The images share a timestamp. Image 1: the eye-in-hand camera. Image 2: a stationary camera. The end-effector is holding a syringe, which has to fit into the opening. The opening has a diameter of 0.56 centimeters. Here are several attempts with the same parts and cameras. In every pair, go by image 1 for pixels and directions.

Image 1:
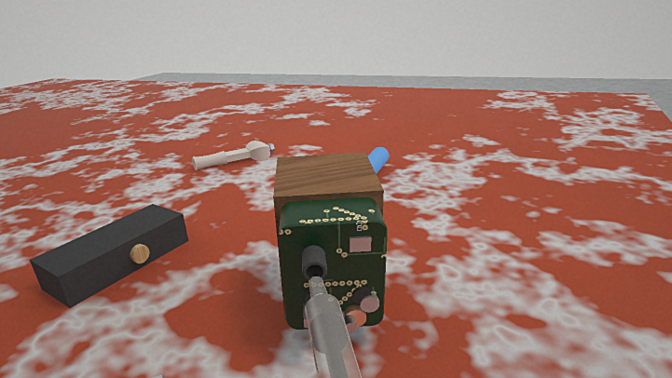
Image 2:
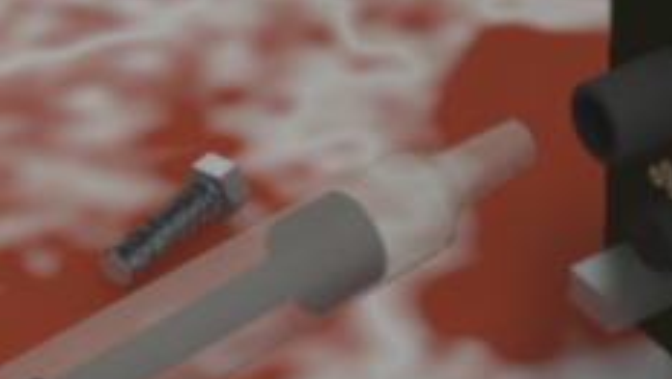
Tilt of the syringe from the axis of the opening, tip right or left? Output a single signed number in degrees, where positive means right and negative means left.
-6
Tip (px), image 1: (315, 281)

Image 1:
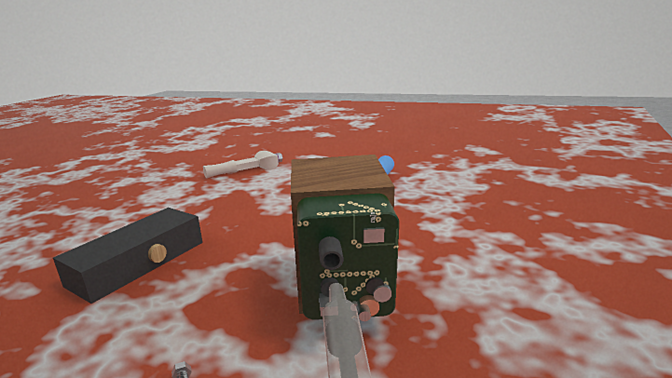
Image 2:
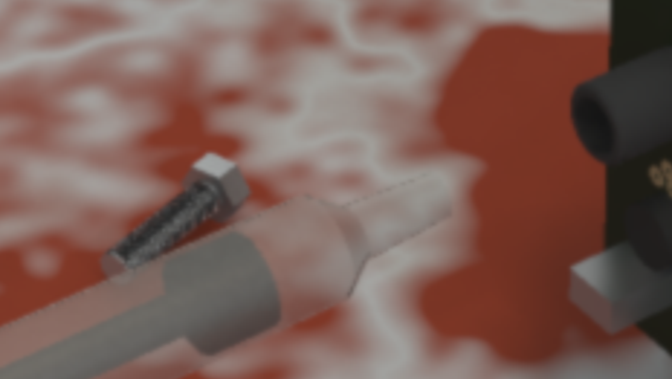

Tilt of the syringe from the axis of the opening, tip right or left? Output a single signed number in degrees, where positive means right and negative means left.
0

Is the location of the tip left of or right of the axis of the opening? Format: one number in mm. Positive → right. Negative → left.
0
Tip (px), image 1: (336, 288)

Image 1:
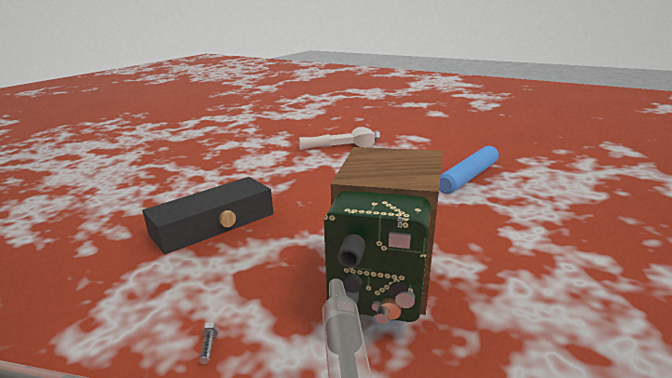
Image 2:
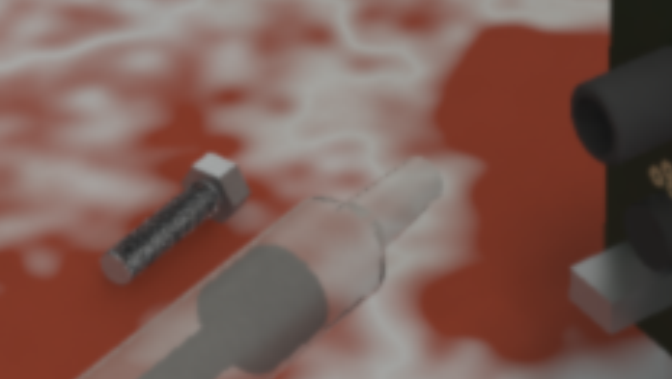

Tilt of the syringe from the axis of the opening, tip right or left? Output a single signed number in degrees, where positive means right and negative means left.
-17
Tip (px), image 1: (335, 284)

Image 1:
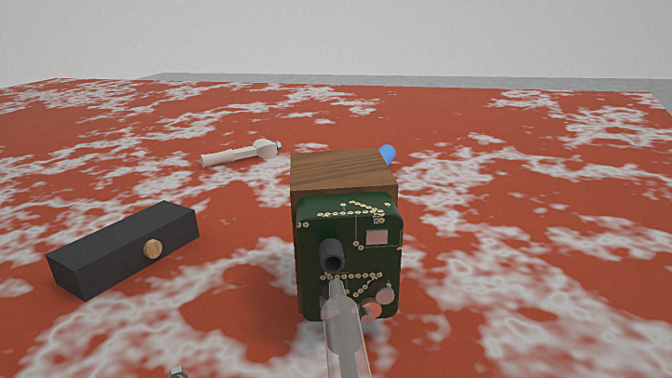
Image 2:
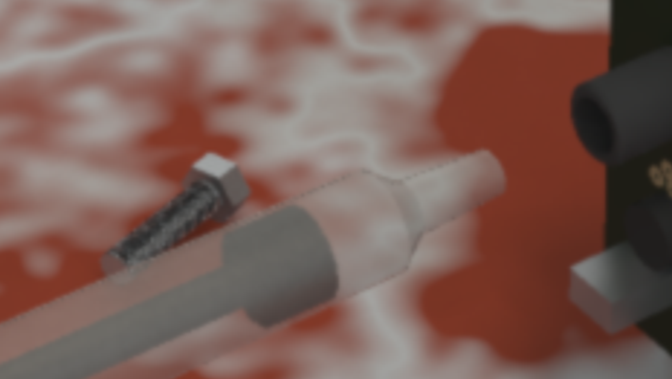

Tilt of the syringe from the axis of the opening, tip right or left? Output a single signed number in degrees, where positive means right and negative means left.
0

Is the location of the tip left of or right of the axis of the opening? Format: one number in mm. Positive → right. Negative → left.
0
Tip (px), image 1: (335, 284)
